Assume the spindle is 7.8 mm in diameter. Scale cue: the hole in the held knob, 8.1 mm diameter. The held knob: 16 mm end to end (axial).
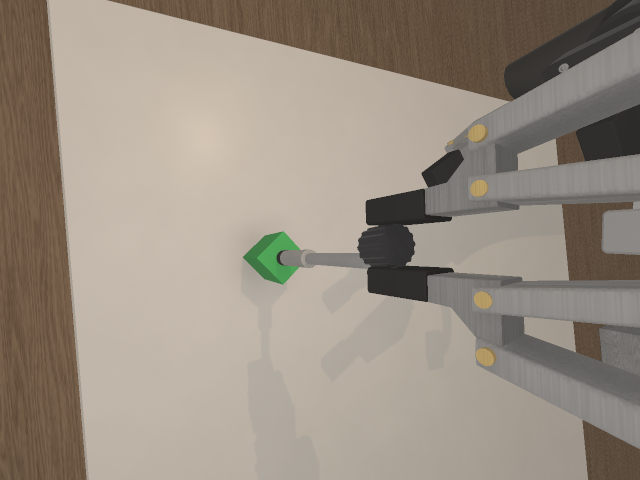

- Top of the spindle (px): [366, 260]
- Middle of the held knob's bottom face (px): [373, 247]
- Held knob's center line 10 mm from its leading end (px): [389, 245]
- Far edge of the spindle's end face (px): [373, 260]
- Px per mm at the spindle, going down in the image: 2.1
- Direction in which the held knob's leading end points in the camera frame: [-0.44, 0.08, 0.89]
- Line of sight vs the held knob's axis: 37.3°
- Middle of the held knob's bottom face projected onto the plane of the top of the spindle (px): [356, 247]
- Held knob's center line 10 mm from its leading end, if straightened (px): [389, 246]
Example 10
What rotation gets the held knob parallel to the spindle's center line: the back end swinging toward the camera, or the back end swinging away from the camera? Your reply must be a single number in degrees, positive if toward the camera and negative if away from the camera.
-0.4
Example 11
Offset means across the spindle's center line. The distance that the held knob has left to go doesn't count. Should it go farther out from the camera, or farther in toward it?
Farther out from the camera, 5.6 mm.
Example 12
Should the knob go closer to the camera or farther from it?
Farther
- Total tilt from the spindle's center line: 2.1°
